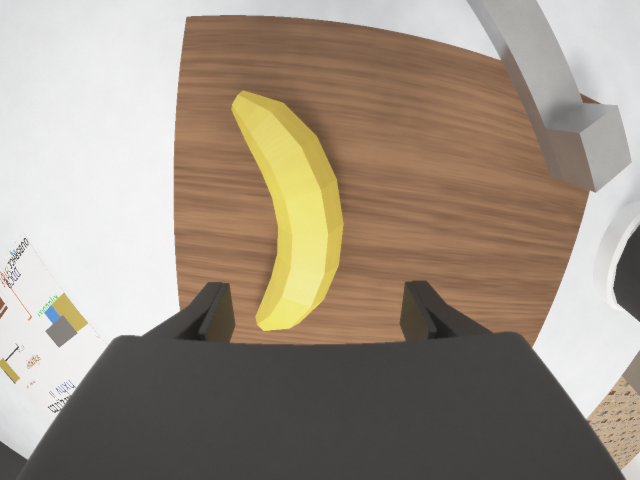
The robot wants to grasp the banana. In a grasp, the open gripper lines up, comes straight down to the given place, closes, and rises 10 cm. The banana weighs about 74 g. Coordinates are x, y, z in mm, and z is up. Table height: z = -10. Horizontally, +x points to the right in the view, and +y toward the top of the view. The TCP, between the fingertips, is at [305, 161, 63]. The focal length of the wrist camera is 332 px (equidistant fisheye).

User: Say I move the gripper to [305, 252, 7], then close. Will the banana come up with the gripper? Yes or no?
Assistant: No

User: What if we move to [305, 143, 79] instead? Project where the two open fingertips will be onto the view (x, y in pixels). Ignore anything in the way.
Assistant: [230, 372] and [404, 370]

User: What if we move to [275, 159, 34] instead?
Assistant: [184, 272] and [317, 272]

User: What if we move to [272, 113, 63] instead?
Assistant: [178, 390] and [310, 398]
